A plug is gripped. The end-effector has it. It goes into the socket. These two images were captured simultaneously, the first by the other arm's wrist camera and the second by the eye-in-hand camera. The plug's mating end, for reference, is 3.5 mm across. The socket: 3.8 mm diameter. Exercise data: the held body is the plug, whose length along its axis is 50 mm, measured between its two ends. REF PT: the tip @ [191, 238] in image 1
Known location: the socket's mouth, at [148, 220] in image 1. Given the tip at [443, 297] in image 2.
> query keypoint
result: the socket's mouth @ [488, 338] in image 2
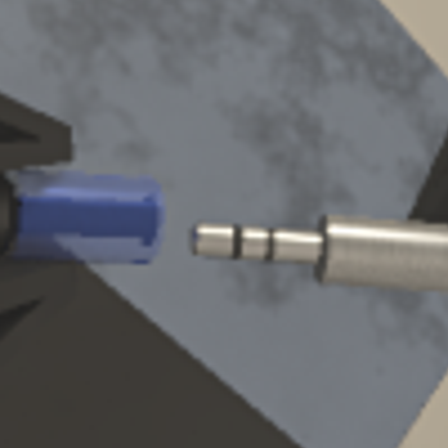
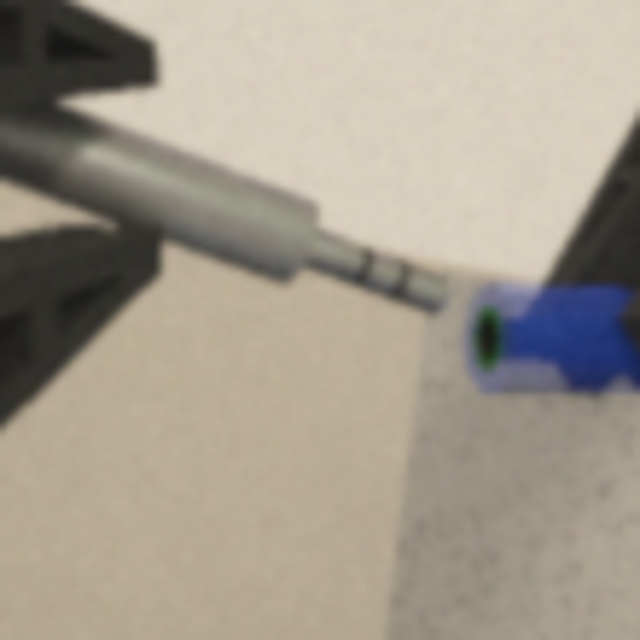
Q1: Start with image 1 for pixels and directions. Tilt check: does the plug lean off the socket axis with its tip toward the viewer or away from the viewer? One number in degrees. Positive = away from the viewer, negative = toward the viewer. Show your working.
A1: Tip at [191, 238]
20 mm back along its center line: [375, 253]
If it were straight, that would be at [354, 244]
The difference has a component of 27.7 px toward the viewer
At about 4.81 px/mm, that's 27.7 / 4.81 = 5.8 mm
Its tail end leans asin(5.8 / 20) = 17° that way, so its tip points away from the viewer
Final answer: 17
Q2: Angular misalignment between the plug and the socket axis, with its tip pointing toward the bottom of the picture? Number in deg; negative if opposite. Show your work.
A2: Tip at [191, 238]
20 mm back along its center line: [375, 253]
If it were straight, that would be at [354, 244]
The difference has a component of 7.8 px toward the bottom of the picture
At about 9.16 px/mm, that's 7.8 / 9.16 = 0.9 mm
Its tail end leans asin(0.9 / 20) = 3° that way, so its tip points toward the top of the picture
Final answer: -3
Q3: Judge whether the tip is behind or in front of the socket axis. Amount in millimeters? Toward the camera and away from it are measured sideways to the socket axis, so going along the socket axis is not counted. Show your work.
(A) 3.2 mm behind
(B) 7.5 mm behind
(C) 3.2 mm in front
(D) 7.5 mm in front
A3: Image 1: tip at [191, 238], socket at [148, 220]
Image 2: tip at [443, 297], socket at [488, 338]
Let g be the gap along the axis, d the offset away from image 1's camera, and s the offset downward in image 1
s ≈ 1.7 mm
In image 1 it looks 4.6 mm out along the axis: 0.93 g - 0.38 d = 4.6
In image 2 it looks -3.3 mm across the axis (down is positive): 1.0 d - 0.07 s = -3.3
Solving: g = 3.6 mm, d = -3.2 mm
Final answer: C
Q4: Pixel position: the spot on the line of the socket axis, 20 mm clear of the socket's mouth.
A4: [312, 226]
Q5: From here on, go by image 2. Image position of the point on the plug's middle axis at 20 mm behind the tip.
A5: [232, 217]
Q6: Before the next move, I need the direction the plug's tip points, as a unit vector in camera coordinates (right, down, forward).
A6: [0.85, 0.39, 0.35]
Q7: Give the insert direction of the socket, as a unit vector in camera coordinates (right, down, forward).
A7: [0.88, 0.11, 0.45]
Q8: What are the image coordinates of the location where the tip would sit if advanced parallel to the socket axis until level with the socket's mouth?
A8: [480, 299]
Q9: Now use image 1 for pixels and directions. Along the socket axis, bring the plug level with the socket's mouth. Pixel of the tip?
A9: [158, 237]
